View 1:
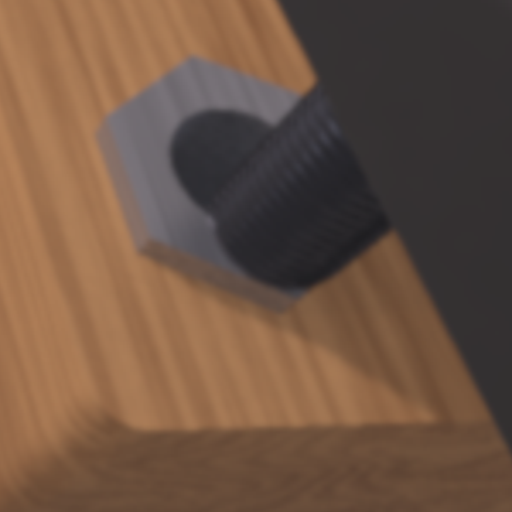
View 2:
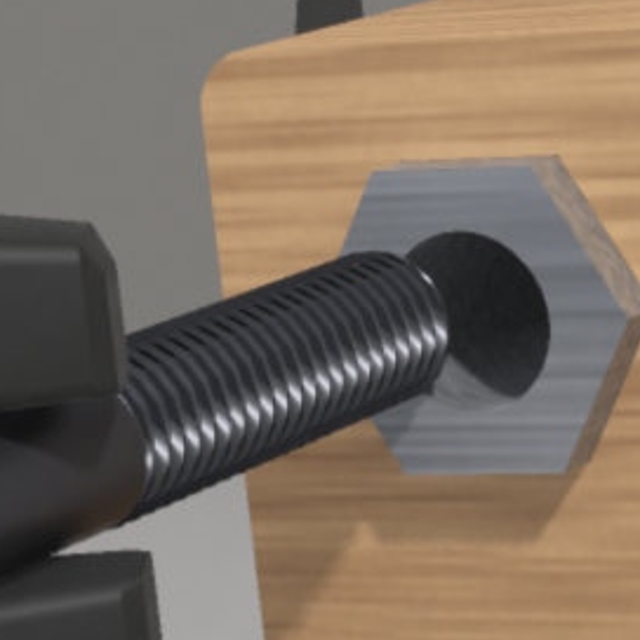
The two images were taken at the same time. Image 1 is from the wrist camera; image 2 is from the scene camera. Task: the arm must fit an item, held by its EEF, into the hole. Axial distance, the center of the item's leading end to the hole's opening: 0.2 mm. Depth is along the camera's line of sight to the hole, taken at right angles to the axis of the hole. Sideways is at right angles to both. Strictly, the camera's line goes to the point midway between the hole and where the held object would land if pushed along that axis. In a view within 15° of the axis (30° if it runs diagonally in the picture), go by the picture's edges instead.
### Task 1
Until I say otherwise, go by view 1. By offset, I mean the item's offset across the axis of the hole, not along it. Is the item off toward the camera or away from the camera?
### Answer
toward the camera
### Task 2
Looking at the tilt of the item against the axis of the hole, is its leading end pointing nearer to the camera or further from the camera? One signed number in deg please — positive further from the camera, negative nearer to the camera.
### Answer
0
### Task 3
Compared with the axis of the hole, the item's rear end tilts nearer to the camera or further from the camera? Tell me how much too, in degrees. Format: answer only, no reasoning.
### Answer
0°
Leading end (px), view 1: (270, 233)
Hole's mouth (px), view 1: (241, 169)
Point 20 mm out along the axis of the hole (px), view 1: (369, 30)
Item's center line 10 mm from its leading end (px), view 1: (334, 175)
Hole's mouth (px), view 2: (467, 322)
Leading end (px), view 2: (384, 324)
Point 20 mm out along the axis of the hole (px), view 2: (258, 408)
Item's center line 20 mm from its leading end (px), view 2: (169, 410)
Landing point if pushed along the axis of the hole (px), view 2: (386, 324)
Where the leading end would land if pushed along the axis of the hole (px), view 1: (270, 234)
